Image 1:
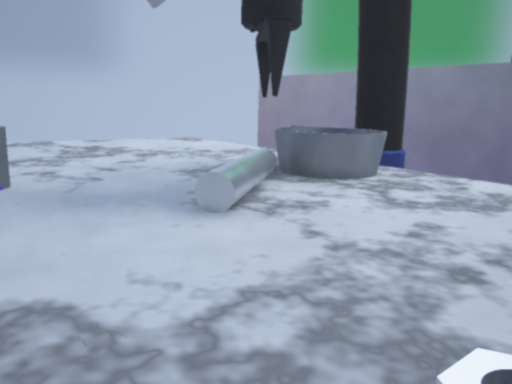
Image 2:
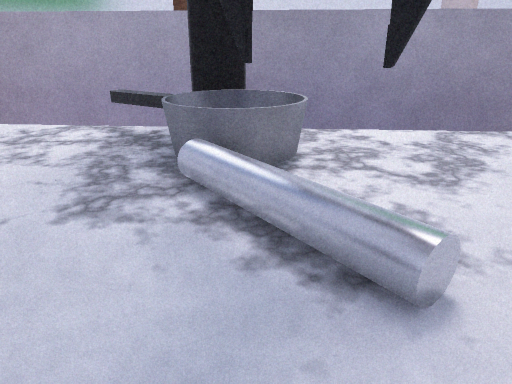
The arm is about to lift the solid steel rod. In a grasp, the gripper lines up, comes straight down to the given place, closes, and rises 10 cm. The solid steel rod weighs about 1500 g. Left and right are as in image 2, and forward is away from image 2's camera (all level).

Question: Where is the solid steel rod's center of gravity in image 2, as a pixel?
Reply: (276, 196)
